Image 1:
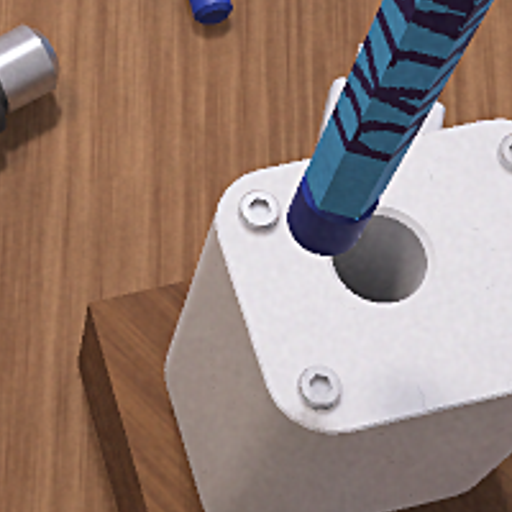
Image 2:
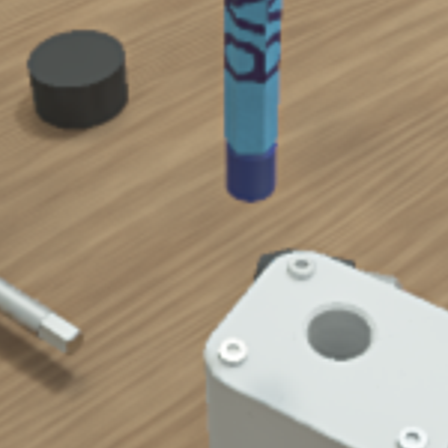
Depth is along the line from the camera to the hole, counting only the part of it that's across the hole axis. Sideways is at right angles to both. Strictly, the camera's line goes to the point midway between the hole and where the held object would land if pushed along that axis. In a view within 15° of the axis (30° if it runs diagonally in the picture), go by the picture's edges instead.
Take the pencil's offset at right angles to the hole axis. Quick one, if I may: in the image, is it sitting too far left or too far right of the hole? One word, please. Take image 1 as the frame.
left

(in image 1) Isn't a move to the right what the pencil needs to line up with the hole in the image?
Yes

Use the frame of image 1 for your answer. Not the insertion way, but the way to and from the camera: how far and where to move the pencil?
14.0 mm farther from the camera

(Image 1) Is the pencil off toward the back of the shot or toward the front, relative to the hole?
Toward the front

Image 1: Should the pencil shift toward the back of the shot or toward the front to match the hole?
Toward the back
